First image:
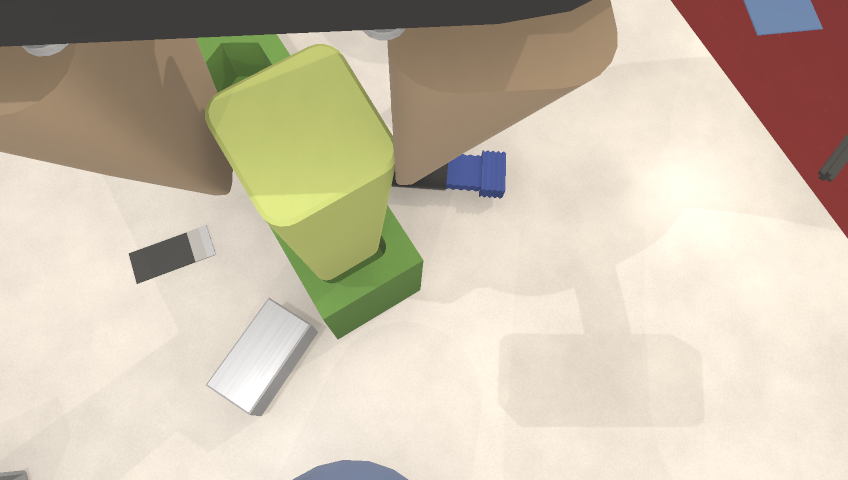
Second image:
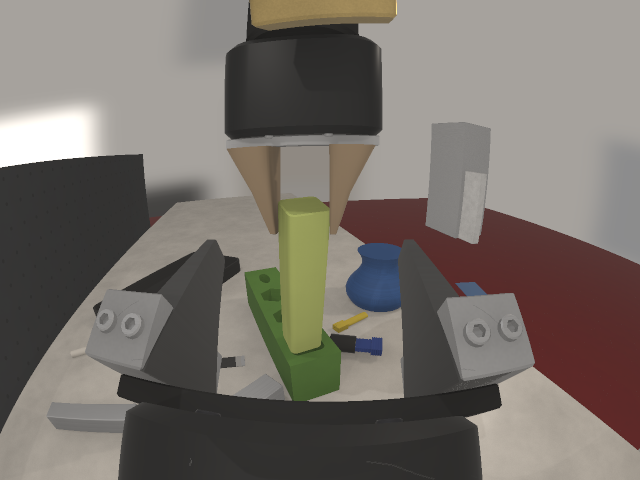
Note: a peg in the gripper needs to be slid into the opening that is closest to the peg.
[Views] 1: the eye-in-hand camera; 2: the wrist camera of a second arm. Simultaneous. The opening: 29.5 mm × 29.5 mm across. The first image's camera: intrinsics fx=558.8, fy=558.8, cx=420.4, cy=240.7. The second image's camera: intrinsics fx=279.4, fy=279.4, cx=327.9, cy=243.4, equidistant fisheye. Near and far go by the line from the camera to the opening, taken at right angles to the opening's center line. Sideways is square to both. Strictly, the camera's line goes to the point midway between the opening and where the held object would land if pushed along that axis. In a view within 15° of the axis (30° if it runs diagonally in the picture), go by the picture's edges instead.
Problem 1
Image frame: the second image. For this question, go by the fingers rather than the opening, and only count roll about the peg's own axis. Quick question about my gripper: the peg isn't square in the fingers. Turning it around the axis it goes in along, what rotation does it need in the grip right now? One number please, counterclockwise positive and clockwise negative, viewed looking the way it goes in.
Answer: -28°
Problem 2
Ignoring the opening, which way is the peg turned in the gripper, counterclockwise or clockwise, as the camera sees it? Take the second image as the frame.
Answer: It's turned counterclockwise in the gripper.
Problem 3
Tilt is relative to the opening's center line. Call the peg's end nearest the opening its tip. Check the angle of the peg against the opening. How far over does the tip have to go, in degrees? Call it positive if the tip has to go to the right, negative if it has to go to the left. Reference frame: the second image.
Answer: +2°
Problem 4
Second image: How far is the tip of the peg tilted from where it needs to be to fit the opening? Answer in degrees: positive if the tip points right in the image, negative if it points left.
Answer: -2°
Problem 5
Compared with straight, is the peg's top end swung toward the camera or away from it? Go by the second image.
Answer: The top end is swung toward the camera.
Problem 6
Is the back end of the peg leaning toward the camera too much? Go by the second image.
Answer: Yes
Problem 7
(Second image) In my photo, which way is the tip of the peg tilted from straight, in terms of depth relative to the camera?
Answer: Away from the camera
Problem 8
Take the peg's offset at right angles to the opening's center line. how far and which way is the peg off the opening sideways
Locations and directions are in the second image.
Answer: 2.1 mm left
